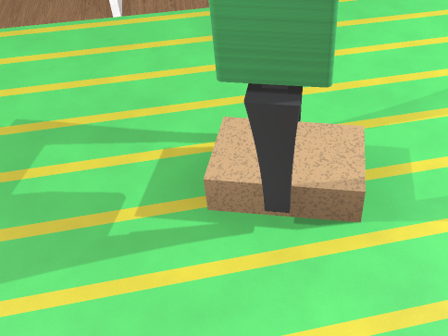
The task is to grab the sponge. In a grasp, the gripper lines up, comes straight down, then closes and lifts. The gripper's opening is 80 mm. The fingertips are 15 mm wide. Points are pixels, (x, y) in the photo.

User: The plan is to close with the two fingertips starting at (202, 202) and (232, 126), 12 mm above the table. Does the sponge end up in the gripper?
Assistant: Yes
